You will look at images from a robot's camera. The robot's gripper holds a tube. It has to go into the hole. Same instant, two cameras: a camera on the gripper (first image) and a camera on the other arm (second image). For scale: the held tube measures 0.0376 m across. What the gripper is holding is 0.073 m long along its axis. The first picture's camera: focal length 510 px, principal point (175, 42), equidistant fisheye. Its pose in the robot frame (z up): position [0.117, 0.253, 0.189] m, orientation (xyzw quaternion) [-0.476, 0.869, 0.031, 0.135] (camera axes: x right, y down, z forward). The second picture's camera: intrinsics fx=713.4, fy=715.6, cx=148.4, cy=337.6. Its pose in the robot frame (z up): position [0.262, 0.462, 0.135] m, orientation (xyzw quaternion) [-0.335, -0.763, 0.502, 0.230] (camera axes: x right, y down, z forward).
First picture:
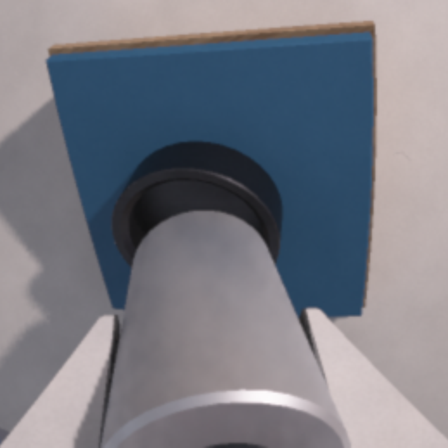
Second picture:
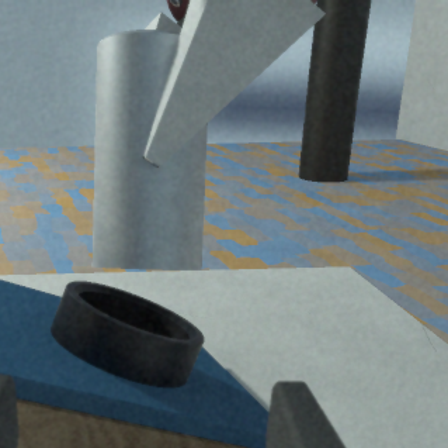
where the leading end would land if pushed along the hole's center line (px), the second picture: (132, 305)
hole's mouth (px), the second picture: (136, 310)
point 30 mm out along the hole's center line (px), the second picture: (169, 228)
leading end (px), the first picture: (202, 274)
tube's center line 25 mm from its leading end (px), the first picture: (207, 322)
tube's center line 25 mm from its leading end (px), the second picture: (149, 194)
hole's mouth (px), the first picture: (193, 241)
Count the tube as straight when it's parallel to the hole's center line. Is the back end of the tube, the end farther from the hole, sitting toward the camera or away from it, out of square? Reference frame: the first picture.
Toward the camera
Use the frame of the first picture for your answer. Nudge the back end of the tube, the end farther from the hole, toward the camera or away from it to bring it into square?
Away from it
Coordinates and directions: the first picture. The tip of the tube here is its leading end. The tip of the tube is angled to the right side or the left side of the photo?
It is angled to the left side.
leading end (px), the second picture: (147, 268)
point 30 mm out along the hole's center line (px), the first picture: (168, 314)
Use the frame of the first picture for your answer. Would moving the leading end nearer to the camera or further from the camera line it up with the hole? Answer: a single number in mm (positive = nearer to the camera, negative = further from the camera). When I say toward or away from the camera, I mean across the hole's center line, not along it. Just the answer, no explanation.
-1.6
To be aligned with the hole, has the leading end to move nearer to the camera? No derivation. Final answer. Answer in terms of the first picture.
no
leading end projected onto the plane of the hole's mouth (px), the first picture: (211, 242)
